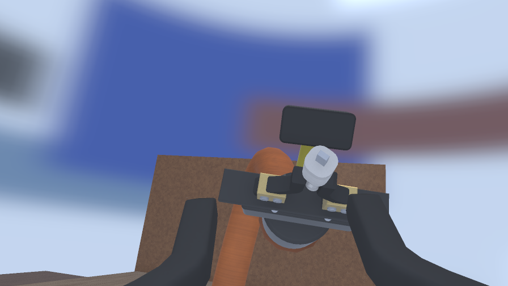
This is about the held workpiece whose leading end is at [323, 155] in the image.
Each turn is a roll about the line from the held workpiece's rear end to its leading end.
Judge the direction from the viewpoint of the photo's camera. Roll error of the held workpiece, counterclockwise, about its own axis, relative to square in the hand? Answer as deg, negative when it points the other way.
-30
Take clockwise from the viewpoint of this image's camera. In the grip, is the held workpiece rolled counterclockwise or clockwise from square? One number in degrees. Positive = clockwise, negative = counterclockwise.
+30
